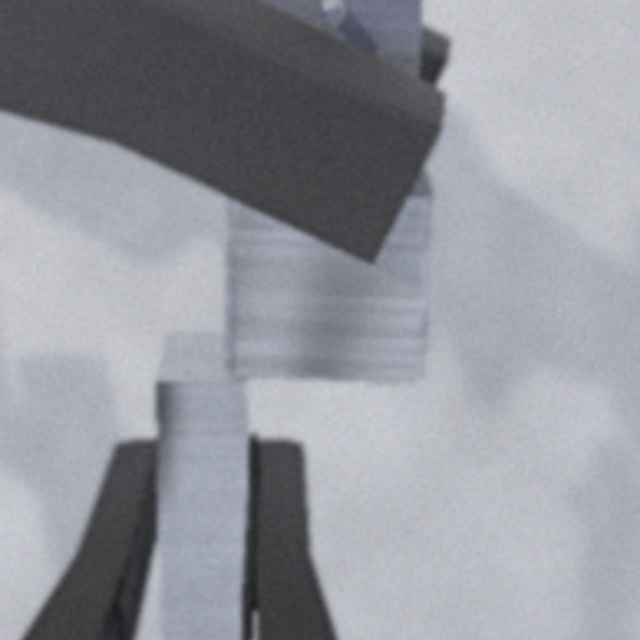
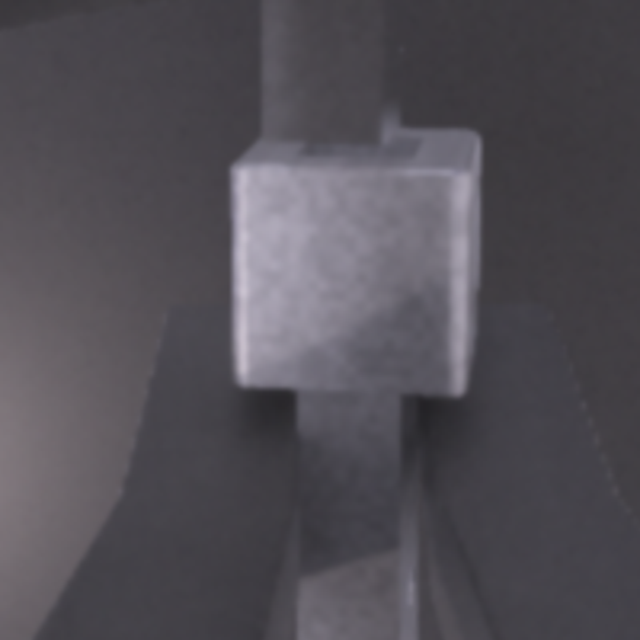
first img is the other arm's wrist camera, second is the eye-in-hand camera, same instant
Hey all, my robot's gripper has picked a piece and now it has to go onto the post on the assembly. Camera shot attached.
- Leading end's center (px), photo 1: (323, 328)
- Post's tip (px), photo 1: (204, 356)
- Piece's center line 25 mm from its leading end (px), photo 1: (330, 43)
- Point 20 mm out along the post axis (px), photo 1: (201, 133)
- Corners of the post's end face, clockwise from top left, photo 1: (166, 332), (249, 332), (246, 382), (154, 382)
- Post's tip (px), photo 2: (333, 134)
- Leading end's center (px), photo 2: (361, 146)
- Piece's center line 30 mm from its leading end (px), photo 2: (360, 546)
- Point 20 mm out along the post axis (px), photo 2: (330, 431)
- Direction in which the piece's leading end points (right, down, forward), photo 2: [-0.01, -0.99, -0.17]
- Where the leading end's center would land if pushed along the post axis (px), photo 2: (361, 111)
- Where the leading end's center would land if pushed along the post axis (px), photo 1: (323, 355)

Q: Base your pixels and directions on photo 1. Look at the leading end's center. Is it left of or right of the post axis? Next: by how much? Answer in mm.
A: Right, 10 mm

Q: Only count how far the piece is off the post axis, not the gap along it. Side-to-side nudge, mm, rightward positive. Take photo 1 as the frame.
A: -10 mm

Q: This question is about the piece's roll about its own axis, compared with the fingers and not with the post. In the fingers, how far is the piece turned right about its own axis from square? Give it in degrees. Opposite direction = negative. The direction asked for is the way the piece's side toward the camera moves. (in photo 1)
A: 10

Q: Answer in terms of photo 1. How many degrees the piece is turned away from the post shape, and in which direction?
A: 2° clockwise

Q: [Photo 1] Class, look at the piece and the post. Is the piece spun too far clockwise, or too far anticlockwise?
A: clockwise

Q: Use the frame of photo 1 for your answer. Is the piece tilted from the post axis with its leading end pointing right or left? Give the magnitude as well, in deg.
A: Left, 1 degree
